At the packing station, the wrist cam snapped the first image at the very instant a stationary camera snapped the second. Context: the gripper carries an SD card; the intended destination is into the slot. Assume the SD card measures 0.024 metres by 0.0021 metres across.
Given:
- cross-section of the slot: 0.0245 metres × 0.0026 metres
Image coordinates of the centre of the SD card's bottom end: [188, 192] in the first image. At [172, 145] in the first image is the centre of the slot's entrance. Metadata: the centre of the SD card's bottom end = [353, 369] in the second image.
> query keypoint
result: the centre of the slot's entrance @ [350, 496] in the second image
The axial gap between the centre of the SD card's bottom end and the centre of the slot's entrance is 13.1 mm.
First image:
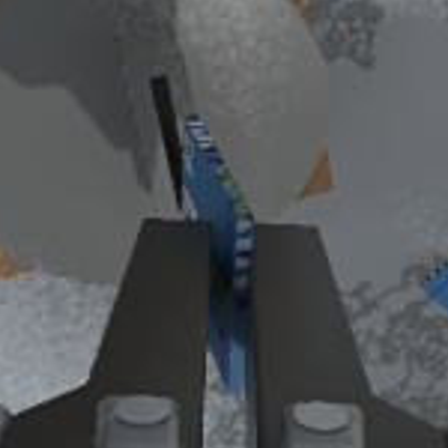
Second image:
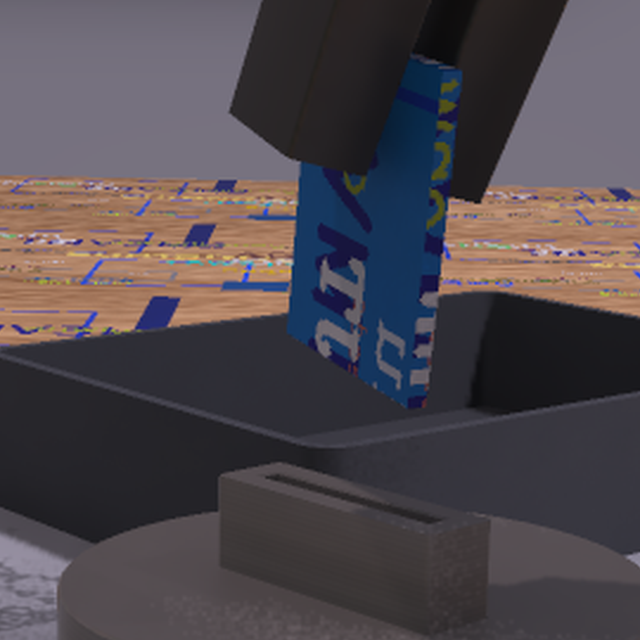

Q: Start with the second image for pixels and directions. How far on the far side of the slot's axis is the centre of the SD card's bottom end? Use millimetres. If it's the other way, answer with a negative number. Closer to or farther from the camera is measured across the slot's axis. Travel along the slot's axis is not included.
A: 0
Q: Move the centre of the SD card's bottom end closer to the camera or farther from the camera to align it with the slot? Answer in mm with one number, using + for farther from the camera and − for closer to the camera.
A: 0
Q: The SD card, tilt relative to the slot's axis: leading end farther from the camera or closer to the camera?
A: farther
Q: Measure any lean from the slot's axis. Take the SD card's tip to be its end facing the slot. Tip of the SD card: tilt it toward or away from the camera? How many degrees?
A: Toward, 7°
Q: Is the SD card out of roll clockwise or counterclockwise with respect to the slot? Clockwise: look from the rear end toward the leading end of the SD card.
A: clockwise
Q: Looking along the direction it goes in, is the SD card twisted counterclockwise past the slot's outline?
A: No.
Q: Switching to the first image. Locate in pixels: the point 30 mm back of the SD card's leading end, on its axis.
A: [236, 297]
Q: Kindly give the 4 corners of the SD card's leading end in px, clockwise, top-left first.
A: [183, 115], [198, 114], [192, 266], [178, 267]
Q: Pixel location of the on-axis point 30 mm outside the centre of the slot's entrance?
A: [211, 262]
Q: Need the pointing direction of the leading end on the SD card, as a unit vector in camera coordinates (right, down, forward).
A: [-0.26, -0.35, 0.90]
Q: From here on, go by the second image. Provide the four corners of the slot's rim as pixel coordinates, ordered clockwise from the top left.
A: [260, 475], [278, 472], [447, 518], [429, 523]
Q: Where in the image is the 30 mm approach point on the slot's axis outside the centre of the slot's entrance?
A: [357, 198]
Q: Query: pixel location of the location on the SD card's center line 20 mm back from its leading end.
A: [371, 171]
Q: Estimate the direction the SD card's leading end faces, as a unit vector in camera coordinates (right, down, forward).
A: [-0.09, 0.92, 0.39]
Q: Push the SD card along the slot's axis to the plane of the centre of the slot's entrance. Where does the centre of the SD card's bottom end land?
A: [350, 496]
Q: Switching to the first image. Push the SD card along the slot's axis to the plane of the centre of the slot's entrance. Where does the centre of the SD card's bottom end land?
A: [172, 146]
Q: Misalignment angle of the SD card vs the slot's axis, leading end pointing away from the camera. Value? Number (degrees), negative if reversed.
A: +8
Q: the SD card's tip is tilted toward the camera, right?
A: no
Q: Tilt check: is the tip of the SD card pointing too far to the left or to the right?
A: left
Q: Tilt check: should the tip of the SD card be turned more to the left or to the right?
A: right
